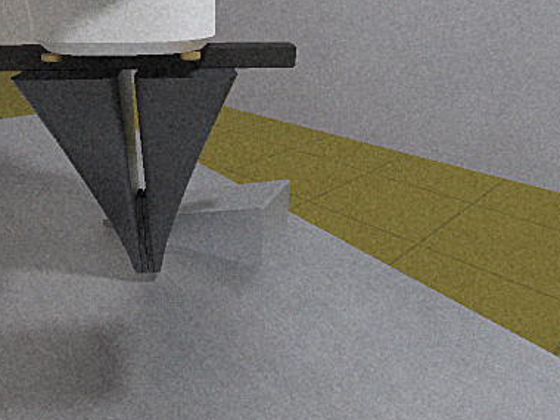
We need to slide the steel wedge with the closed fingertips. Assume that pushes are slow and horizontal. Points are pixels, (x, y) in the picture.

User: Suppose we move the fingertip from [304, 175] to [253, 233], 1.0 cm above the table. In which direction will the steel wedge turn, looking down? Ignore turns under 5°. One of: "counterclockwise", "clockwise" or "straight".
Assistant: clockwise
